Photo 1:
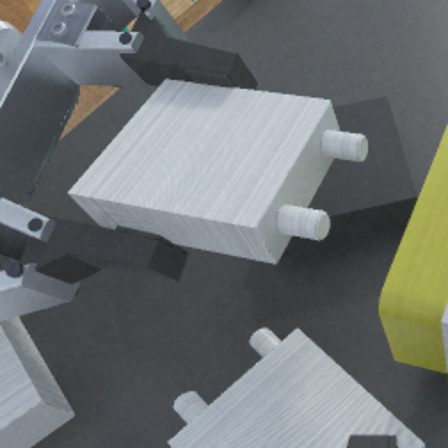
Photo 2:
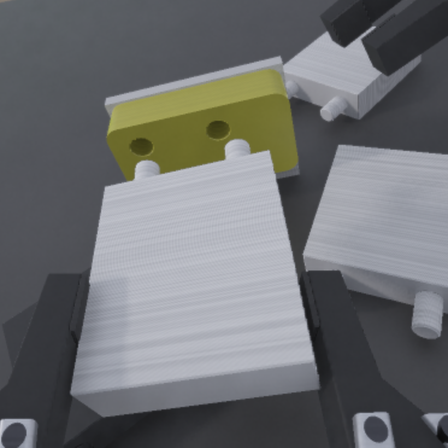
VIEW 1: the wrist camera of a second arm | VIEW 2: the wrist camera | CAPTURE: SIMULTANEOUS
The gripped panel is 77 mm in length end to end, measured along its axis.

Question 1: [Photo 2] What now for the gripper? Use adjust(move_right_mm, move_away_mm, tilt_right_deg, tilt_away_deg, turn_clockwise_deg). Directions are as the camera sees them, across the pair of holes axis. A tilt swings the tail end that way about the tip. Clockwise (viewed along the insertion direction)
adjust(-4.7, 11.5, -1, -2, 1)
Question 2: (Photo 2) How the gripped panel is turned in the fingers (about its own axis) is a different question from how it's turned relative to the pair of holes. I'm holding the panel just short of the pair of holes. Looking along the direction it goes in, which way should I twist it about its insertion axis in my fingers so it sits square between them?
Clockwise
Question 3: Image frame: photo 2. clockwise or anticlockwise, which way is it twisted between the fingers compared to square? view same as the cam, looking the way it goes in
anticlockwise
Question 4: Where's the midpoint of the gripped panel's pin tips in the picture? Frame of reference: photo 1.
(344, 185)
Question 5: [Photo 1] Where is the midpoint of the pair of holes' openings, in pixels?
(429, 201)
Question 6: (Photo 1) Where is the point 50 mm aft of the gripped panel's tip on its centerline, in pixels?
(204, 162)
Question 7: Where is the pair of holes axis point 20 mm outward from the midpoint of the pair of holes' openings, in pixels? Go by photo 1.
(372, 190)
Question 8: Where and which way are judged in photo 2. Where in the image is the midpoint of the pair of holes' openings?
(179, 139)
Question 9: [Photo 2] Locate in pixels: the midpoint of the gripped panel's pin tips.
(191, 157)
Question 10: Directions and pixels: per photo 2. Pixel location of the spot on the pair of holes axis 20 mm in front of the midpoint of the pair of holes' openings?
(178, 172)
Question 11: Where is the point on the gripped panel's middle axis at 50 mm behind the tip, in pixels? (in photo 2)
(194, 284)
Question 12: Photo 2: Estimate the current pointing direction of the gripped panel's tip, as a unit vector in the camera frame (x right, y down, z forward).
[-0.03, -0.69, 0.72]
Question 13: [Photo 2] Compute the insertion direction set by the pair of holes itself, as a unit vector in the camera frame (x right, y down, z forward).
[-0.02, -0.66, 0.75]
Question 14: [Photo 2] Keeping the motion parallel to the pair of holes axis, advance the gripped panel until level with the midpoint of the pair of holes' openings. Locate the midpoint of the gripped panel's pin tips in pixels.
(191, 116)
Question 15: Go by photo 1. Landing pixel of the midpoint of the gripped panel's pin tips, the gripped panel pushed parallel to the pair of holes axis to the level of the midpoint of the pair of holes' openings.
(420, 199)
